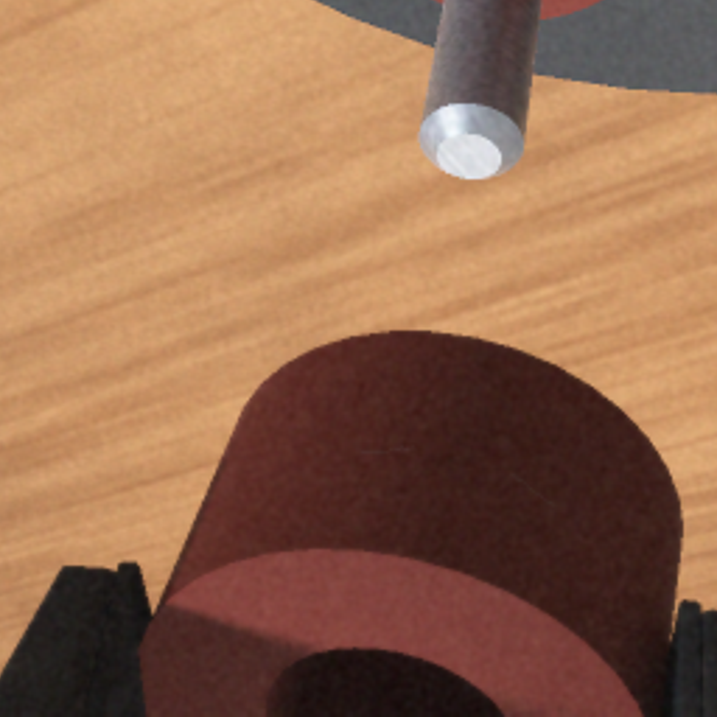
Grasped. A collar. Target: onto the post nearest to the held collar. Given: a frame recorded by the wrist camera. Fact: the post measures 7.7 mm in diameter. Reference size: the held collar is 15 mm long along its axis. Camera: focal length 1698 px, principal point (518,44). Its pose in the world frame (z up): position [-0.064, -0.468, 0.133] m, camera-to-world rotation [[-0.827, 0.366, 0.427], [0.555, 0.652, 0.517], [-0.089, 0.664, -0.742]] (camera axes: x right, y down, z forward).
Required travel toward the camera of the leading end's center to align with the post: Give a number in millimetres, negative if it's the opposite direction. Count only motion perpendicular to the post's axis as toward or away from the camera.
-5
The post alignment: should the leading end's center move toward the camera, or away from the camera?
Away
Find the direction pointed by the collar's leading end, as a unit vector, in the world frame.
[0.02, 0.18, -0.98]
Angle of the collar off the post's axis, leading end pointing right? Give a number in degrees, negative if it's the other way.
+6
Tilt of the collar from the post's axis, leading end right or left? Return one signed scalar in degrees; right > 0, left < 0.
+6
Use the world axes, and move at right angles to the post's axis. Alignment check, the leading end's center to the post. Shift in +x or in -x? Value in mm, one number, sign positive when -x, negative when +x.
-5
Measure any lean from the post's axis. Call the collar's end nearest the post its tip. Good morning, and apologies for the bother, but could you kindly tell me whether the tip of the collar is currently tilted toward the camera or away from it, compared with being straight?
Away
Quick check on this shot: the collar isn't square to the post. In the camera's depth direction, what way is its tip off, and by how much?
Away from the camera, 9°
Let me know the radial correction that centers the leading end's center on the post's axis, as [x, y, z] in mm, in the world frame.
[4.8, 2.3, 0.0]
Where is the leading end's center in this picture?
(453,503)
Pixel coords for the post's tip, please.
(469,156)
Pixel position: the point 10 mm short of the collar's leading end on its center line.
(413,649)
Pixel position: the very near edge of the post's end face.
(472,134)
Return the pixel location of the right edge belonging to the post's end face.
(501,161)
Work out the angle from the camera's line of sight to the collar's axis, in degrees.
49 deg
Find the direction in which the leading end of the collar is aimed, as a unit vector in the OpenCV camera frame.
[0.17, -0.53, 0.83]
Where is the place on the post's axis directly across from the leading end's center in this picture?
(408,544)
